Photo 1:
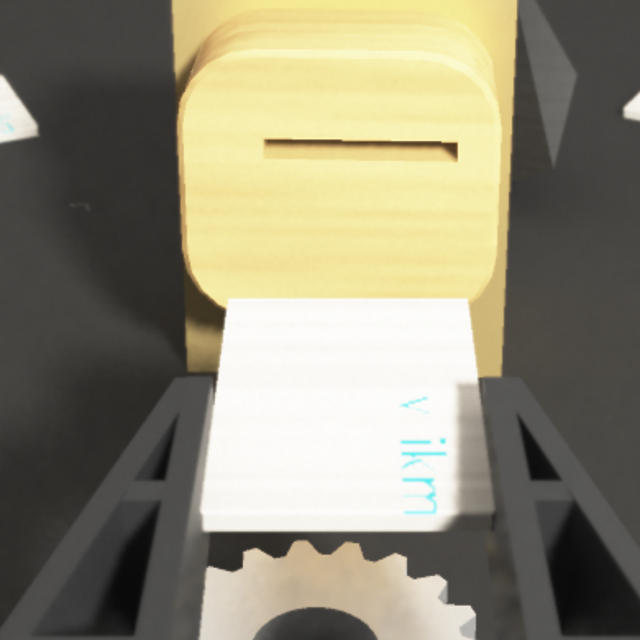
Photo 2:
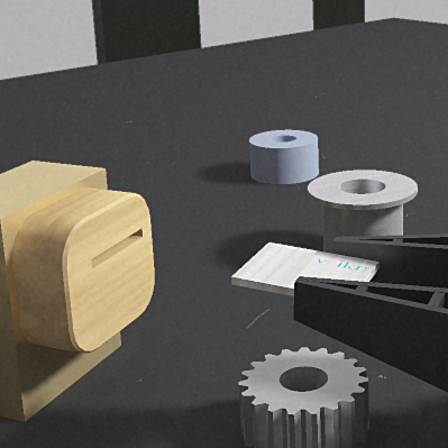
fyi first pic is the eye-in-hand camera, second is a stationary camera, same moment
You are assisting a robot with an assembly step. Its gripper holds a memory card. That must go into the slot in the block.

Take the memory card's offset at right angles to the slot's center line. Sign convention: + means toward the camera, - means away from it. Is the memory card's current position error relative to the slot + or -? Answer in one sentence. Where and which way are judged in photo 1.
The error is +.
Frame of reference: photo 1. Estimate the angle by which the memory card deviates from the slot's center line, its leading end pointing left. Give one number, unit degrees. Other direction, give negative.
+2
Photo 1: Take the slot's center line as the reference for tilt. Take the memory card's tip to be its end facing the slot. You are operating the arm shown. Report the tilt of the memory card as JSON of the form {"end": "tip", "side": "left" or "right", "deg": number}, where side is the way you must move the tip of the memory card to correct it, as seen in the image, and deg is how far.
{"end": "tip", "side": "right", "deg": 2}
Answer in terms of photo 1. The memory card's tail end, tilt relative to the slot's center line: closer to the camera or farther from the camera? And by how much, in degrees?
3° farther
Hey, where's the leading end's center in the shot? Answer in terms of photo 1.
(347, 306)
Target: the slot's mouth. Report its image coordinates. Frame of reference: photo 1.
(360, 150)
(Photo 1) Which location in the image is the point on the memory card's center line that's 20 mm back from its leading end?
(347, 430)
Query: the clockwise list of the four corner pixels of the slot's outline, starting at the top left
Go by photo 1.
(262, 138), (458, 141), (457, 162), (263, 158)
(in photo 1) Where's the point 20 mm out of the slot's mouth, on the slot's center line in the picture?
(354, 220)
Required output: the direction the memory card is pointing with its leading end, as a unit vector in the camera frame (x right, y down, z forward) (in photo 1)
[0.00, -0.41, 0.91]
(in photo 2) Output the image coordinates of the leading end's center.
(250, 262)
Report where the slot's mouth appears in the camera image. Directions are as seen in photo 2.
(118, 247)
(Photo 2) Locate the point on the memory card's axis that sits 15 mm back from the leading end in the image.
(303, 272)
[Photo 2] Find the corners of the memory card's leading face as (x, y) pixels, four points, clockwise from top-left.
(231, 276), (268, 242), (268, 249), (230, 284)
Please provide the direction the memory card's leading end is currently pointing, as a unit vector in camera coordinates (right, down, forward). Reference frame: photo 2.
[-0.94, -0.12, 0.31]
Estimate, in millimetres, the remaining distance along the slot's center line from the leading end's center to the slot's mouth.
42 mm
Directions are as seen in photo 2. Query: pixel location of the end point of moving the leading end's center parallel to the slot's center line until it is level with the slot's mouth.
(117, 243)
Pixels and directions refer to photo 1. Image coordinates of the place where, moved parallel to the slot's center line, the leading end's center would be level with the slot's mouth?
(360, 141)
